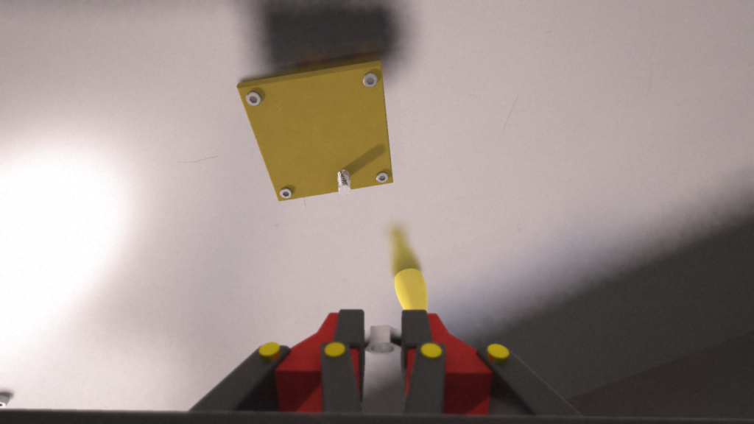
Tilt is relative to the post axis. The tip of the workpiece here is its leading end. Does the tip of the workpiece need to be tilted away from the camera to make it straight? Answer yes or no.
yes
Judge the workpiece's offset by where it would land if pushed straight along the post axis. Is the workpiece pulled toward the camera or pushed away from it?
pulled
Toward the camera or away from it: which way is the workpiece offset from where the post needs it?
Toward
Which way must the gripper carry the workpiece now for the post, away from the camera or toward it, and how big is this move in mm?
Away from the camera, 2.2 mm.
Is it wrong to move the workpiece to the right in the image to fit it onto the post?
Yes
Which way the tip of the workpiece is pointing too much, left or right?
It points too much to the right.
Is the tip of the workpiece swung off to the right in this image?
Yes.
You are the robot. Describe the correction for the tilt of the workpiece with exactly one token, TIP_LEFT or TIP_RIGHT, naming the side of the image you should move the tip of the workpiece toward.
TIP_LEFT
